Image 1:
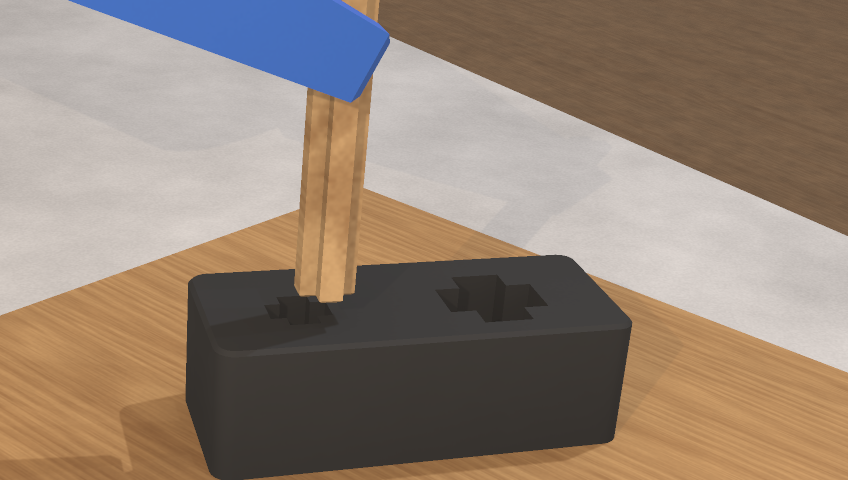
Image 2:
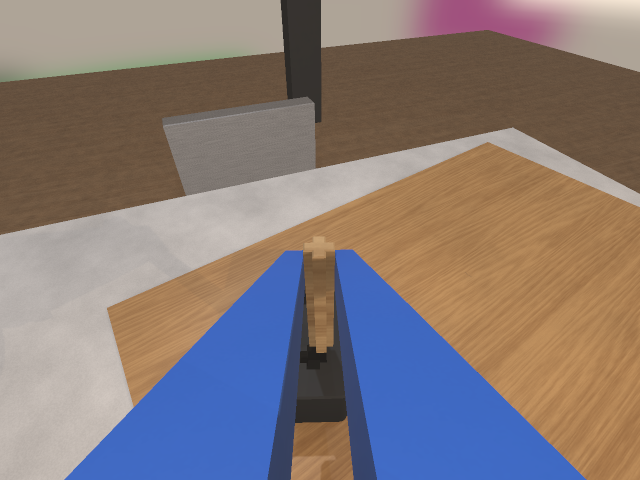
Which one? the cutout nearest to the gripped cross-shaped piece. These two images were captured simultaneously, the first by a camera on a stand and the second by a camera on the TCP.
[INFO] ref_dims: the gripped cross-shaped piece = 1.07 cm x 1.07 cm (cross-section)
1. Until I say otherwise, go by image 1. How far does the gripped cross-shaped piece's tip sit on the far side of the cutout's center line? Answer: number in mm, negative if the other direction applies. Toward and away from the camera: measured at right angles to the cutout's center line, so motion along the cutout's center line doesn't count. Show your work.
Image 1: leading end at [324, 291], cutout at [298, 309]
Image 2: leading end at [321, 342], cutout at [313, 356]
Let g be the gap along the axis, d the offset away from image 1's camera, and s the offset to the right in image 1
s ≈ 4.7 mm
In image 1 it looks 3.8 mm out along the axis: 0.9 g + 0.44 d = 3.8
In image 2 it looks 3.9 mm across the axis (right is positive): -0.96 d + 0.29 s = 3.9
Solving: g = 5.5 mm, d = -2.6 mm
Answer: -2.6
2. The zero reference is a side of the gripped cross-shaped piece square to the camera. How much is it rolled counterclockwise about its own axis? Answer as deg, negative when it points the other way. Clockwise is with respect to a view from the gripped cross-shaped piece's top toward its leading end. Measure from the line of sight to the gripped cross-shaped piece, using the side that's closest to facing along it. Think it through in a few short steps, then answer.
Across its leading end, its midline runs from [299, 292] to [348, 290]
Square to the camera, that would run from [298, 289] to [349, 293]
So it's rolled about 15° counterclockwise
Answer: 15
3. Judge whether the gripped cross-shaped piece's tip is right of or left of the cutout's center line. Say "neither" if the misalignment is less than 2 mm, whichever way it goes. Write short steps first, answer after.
Leading end at [324, 291], cutout at [298, 309]
Gap along the axis ≈ 5.5 mm
Pushed straight in, it lands at [322, 317]
Its miss has a component of 24.4 px right
Scale that way ≈ 5.2 px/mm
Offset = 24.4 / 5.2 = 4.7 mm
Answer: Right
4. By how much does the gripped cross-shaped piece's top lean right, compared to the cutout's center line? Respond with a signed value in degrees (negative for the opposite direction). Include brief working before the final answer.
Leading end at [324, 291]
30 mm back along its center line: [335, 142]
If it were straight, that would be at [333, 143]
The difference has a component of 1.7 px right
At about 5.49 px/mm, that's 1.7 / 5.49 = 0.3 mm
Its top leans asin(0.3 / 30) = 1° that way, so its leading end points left
Answer: 1
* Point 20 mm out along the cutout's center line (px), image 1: [303, 214]
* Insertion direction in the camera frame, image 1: [-0.09, 0.92, 0.39]
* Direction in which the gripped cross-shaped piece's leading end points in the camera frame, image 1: [-0.10, 0.92, 0.38]
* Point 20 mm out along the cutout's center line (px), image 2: [312, 332]
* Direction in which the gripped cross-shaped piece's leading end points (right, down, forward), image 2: [0.02, 0.75, 0.67]
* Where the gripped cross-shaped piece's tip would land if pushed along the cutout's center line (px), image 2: [321, 348]
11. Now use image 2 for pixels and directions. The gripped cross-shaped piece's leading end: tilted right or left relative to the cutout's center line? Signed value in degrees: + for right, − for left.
1
